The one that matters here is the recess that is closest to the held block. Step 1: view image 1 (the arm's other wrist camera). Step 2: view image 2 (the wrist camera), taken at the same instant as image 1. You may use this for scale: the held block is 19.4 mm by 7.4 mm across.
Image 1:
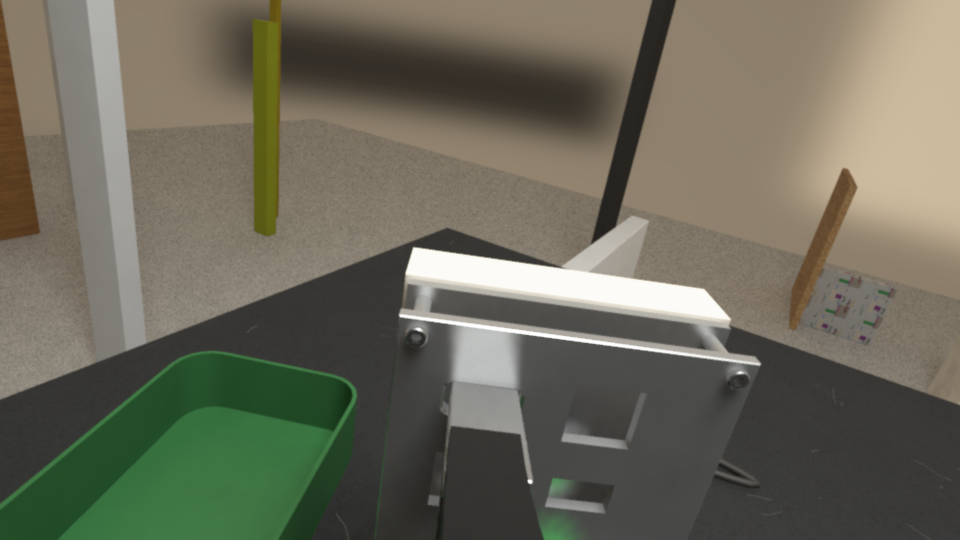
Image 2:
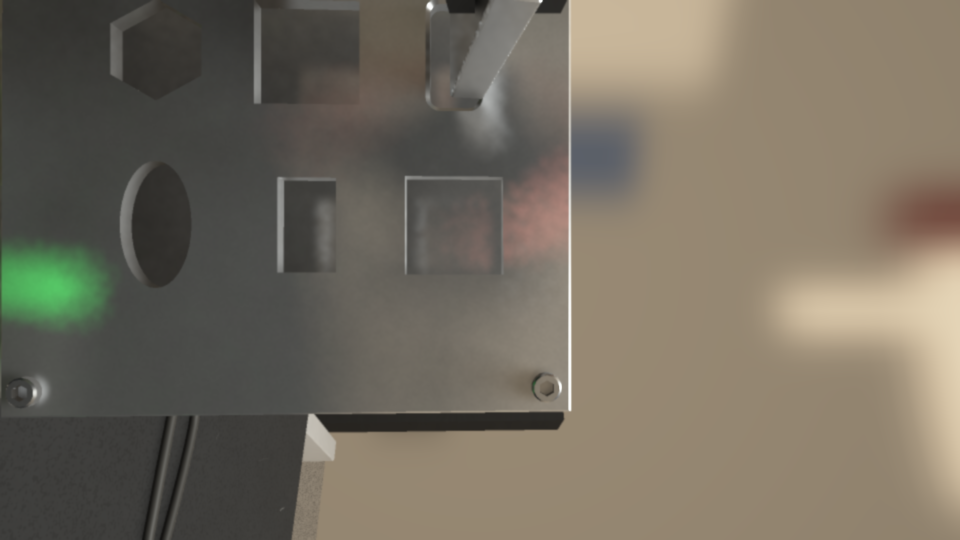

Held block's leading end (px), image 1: (483, 396)
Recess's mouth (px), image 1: (481, 402)
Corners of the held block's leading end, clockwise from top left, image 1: (452, 380), (518, 389), (513, 412), (448, 403)
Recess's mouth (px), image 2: (454, 54)
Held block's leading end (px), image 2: (466, 53)
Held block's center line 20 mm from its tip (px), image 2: (485, 8)
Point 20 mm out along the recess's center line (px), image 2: (454, 10)
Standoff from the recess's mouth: 0.7 mm
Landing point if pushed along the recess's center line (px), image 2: (466, 55)
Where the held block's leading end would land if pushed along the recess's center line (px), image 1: (483, 395)

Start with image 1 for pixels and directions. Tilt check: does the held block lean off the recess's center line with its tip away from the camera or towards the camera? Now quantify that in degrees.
Away, 8 deg

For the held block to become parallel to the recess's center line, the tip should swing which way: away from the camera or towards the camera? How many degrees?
Towards, 8 deg

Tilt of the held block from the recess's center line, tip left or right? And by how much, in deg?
Left, 1 deg

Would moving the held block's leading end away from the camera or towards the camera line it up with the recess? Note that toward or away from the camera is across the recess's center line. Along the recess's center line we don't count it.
Away

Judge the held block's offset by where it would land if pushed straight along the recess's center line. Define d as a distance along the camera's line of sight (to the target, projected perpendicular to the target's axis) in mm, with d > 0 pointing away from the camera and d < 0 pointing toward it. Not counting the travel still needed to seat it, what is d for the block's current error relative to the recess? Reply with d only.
-2.6
